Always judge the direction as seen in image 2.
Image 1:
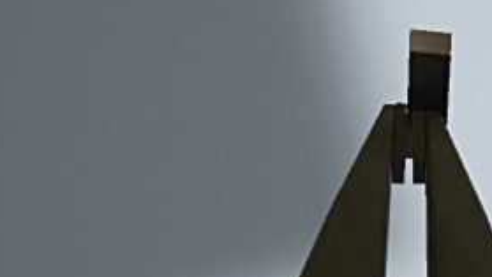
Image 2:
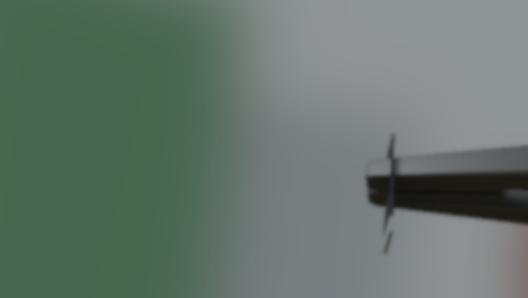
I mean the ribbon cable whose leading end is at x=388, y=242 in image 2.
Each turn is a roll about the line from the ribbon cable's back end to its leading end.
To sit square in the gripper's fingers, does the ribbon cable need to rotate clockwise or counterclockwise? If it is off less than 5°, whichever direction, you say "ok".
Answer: counterclockwise
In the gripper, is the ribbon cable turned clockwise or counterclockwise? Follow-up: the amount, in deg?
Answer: clockwise, 12°
